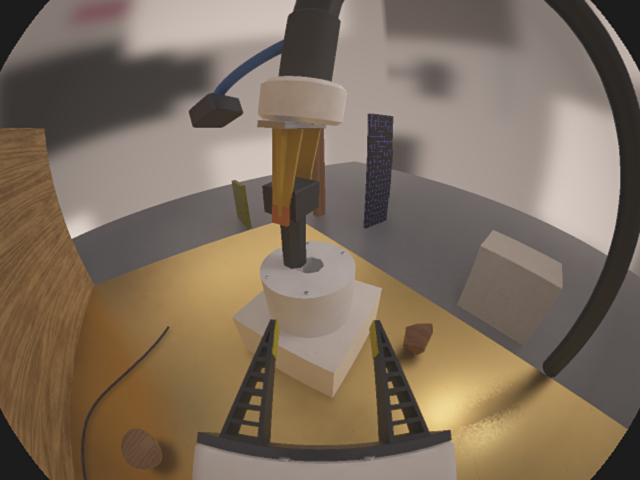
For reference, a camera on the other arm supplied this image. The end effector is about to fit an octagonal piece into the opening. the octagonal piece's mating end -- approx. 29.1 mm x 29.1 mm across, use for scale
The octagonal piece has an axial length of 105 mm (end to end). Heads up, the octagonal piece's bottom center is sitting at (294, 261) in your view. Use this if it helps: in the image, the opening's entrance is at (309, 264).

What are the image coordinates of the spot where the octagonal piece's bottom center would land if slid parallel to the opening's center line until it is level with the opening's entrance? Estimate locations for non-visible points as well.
(294, 263)
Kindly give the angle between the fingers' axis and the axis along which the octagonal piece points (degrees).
6.4
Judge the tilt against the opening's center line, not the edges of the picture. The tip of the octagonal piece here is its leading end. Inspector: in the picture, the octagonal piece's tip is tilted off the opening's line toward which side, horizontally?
Left
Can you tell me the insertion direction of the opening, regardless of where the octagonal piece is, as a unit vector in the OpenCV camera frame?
[0.03, 0.87, 0.49]
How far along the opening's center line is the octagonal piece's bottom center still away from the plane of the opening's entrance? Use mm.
2.8 mm
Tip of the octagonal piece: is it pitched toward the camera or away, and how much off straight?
Away, 3.3°
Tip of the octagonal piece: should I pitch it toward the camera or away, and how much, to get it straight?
Toward, 3.3°
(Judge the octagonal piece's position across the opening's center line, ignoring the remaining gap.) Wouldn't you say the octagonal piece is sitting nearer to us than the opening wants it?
No
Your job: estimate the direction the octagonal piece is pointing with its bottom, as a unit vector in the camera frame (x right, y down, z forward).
[-0.02, 0.84, 0.53]
